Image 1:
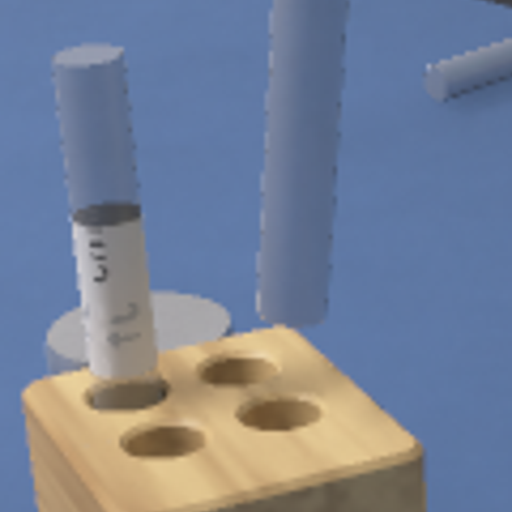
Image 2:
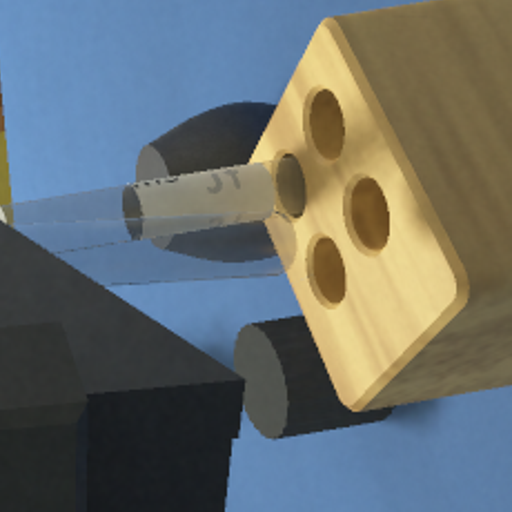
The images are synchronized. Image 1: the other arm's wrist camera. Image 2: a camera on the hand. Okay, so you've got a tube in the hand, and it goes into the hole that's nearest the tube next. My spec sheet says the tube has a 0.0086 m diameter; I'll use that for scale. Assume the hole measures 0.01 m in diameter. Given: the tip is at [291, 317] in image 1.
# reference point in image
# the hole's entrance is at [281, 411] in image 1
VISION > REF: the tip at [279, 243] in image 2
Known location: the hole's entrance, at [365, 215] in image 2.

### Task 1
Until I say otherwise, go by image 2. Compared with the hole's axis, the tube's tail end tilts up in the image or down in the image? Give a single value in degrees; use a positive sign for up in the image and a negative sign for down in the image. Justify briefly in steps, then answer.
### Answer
Tip at [279, 243]
30 mm back along its center line: [62, 255]
If it were straight, that would be at [56, 280]
The difference has a component of 23.8 px up in the image
At about 7.72 px/mm, that's 23.8 / 7.72 = 3.1 mm
Its tail end leans asin(3.1 / 30) = 6° that way, so its tip points down in the image
Answer: 6
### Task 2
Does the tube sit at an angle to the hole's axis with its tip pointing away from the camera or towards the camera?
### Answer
away
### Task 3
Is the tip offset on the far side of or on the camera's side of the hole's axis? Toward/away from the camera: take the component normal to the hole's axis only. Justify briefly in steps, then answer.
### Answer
Image 2: tip at [279, 243], hole at [365, 215]
Image 1: tip at [291, 317], hole at [281, 411]
Let g be the gap along the axis, d the offset away from image 2's camera, and s the offset downward in image 2
s ≈ 1.8 mm
In image 2 it looks 10.4 mm out along the axis: 0.88 g + 0.48 d = 10.4
In image 1 it looks 2.2 mm across the axis (right is positive): -0.99 d - 0.14 s = 2.2
Solving: g = 13.2 mm, d = -2.5 mm
Answer: camera's side
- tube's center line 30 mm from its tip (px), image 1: [306, 69]
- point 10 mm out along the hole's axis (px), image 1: [275, 336]
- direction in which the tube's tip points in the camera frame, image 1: [-0.05, 0.93, 0.35]
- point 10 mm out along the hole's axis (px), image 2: [292, 227]
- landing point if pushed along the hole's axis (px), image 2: [377, 226]
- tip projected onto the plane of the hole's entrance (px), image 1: [299, 416]
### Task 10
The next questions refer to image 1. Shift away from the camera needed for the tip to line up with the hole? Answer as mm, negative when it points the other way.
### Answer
2.1
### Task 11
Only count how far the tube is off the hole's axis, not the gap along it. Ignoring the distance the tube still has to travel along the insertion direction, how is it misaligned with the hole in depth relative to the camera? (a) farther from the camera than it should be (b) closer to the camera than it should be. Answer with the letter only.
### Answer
b
